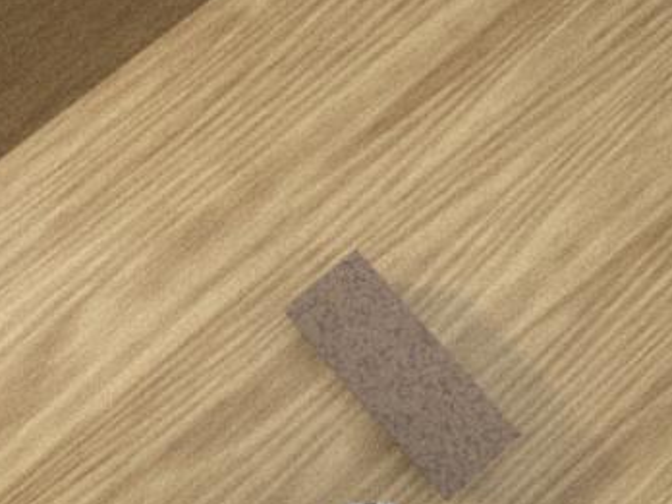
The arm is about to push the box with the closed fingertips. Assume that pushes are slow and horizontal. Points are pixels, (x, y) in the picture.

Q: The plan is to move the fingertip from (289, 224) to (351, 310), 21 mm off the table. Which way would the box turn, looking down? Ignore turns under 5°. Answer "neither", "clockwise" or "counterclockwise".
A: neither
